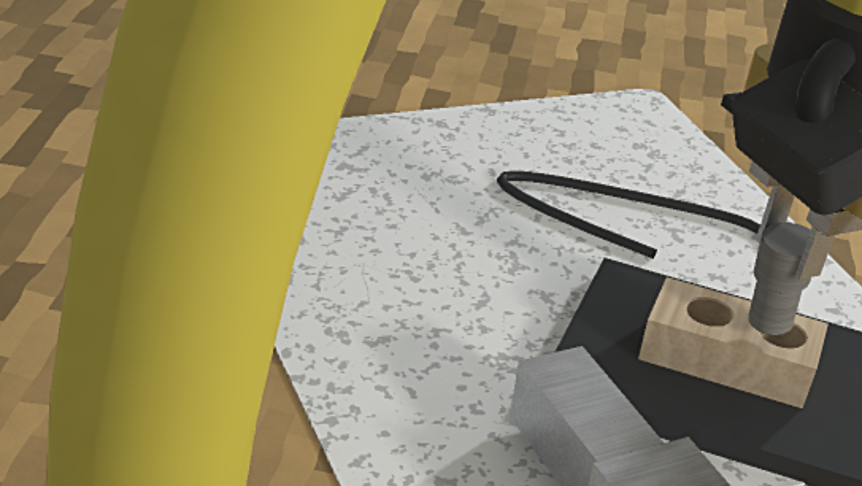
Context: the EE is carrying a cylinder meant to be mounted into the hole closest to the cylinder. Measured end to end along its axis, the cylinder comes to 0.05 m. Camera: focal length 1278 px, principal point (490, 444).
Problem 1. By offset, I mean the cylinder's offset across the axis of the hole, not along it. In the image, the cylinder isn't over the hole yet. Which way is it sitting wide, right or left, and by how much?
Left, 7.2 mm
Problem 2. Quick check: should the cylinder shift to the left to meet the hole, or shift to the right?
It should shift to the right.
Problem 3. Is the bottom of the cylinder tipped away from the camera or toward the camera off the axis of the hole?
away
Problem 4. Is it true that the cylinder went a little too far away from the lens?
No
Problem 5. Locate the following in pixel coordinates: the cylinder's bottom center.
(769, 323)
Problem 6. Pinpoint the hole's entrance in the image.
(782, 332)
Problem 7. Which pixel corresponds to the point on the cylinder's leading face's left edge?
(752, 318)
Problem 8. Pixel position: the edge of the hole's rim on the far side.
(786, 320)
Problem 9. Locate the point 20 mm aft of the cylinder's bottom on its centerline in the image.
(778, 290)
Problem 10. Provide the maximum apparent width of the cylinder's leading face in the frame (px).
37
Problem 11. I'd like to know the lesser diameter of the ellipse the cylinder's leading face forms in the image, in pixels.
23
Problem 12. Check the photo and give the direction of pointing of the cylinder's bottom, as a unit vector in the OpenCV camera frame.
[-0.04, 0.70, 0.71]
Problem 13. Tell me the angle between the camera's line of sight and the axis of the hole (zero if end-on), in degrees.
56
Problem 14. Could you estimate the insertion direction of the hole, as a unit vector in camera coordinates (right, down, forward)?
[-0.11, 0.74, 0.66]
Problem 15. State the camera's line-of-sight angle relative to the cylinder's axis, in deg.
52
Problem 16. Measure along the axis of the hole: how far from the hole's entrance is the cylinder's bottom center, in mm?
7.6 mm
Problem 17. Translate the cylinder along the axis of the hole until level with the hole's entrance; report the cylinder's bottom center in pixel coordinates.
(765, 336)
